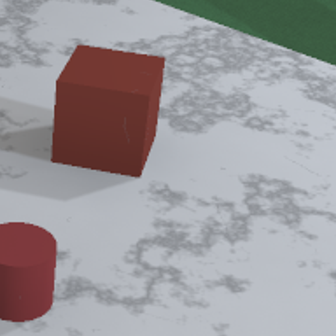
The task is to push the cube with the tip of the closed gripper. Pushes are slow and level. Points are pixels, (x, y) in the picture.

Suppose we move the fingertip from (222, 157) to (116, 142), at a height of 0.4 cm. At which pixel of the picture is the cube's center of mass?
(108, 109)

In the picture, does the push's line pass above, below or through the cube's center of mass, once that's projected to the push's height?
Through it

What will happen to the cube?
It slides along with almost no turn.
